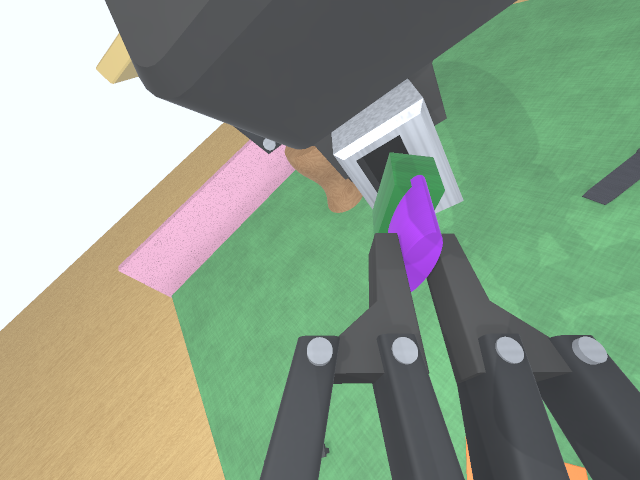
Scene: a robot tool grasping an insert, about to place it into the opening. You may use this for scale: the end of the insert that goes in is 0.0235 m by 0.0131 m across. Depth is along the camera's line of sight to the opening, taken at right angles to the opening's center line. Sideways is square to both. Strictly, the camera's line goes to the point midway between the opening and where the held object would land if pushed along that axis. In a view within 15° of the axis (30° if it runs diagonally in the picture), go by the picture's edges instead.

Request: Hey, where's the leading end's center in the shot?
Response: (399, 184)
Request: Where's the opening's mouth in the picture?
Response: (393, 177)
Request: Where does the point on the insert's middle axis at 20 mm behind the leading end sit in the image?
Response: (407, 228)
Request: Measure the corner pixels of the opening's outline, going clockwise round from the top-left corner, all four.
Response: (355, 160), (399, 134), (428, 192), (389, 211)
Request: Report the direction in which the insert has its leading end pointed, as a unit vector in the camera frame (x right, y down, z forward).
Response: [0.08, -0.75, 0.66]
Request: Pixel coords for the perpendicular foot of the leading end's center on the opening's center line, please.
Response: (395, 180)
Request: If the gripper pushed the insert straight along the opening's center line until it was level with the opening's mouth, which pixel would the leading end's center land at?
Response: (398, 181)
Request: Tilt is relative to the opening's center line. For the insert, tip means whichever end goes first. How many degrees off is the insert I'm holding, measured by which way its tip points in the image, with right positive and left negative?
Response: 6.0°
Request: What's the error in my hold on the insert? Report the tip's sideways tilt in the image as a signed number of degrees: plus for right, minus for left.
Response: 6.0°
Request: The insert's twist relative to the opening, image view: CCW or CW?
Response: CW
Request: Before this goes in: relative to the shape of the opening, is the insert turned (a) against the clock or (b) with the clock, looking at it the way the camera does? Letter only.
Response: b
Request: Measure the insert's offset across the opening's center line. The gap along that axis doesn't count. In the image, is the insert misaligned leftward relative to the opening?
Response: No
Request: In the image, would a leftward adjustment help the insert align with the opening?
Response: Yes
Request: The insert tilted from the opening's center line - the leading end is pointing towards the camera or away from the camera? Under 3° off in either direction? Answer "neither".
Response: neither
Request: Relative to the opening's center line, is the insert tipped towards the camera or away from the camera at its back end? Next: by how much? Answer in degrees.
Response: 0.3° away
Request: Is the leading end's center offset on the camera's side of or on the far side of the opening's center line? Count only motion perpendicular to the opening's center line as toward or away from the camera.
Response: far side
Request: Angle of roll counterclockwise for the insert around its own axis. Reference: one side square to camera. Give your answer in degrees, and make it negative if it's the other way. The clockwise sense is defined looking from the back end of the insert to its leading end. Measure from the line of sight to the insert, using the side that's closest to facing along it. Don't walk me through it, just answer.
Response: -24.2
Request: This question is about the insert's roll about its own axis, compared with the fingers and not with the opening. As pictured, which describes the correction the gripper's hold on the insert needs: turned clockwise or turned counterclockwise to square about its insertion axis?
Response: It needs to be turned counterclockwise.
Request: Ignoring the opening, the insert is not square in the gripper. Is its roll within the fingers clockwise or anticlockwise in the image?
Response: Clockwise
